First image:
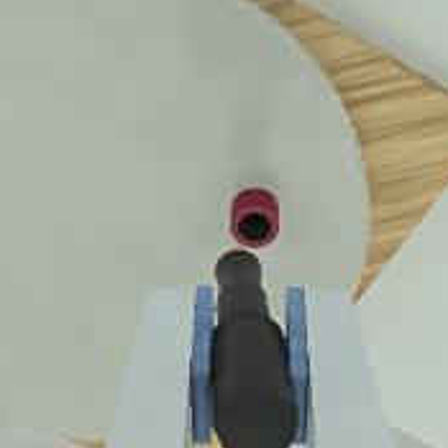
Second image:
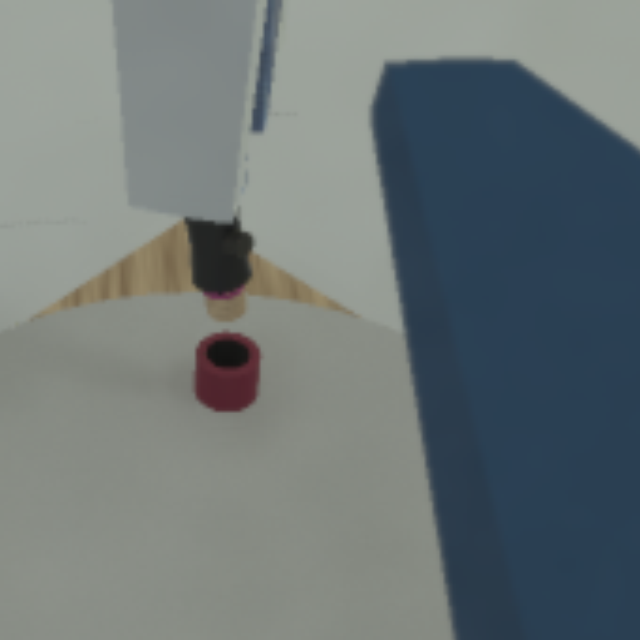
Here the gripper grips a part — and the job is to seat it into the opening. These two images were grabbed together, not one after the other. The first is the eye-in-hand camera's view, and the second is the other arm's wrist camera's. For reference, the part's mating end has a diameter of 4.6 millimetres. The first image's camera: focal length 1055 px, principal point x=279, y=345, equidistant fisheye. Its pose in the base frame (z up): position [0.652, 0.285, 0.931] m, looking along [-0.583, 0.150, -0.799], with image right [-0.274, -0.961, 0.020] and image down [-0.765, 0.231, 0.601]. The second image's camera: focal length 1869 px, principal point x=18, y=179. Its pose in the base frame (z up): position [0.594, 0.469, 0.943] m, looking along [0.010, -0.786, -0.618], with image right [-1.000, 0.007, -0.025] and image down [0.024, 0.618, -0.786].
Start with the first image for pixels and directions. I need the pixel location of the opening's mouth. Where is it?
x=254, y=227
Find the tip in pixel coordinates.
x=236, y=259
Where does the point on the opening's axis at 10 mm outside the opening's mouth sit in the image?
x=254, y=262
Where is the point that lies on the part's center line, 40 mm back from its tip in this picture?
x=252, y=388
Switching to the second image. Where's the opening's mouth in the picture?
x=228, y=353
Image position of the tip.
x=227, y=310
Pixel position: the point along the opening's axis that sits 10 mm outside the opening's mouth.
x=232, y=290
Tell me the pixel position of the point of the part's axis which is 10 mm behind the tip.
x=215, y=238
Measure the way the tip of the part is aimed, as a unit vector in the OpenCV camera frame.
[0.19, 0.83, 0.52]
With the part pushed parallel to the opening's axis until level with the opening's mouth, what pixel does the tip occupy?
x=223, y=369
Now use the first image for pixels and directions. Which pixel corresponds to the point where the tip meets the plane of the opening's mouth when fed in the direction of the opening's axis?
x=237, y=227
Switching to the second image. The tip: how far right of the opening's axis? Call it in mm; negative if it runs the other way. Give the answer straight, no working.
-0.4
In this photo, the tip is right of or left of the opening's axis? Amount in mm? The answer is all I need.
left, 0.4 mm
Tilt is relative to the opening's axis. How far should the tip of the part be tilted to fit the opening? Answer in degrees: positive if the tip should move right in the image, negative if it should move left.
-10.1°
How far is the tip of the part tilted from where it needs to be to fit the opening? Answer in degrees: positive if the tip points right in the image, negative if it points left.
+10.1°
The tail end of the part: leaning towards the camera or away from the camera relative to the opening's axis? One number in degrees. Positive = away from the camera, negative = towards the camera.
5.0
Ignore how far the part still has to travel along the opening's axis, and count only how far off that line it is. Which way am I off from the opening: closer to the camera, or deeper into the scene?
Closer to the camera.
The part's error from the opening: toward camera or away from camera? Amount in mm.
Toward camera, 2.6 mm.
